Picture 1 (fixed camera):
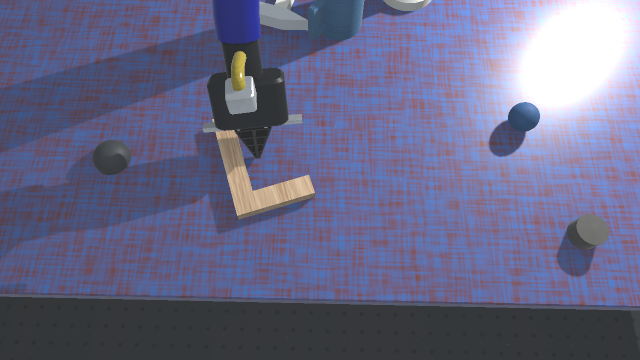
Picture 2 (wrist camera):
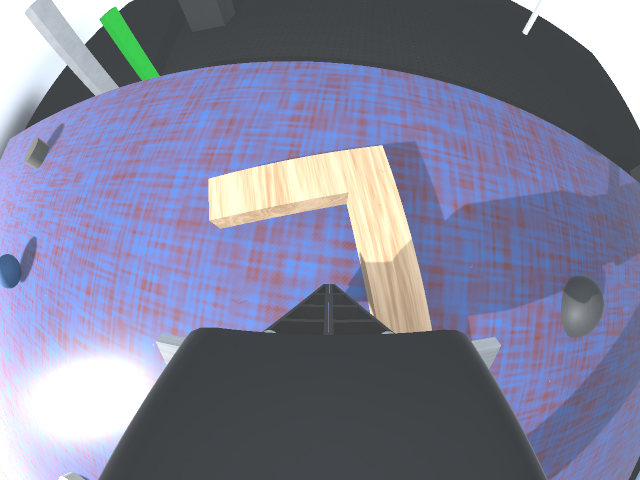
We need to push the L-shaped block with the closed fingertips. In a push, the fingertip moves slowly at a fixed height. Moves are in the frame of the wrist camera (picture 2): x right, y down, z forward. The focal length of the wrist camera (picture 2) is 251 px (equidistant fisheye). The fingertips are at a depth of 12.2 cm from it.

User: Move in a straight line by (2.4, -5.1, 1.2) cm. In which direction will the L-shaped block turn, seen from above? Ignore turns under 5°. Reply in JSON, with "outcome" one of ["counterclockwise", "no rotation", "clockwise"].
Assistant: {"outcome": "no rotation"}
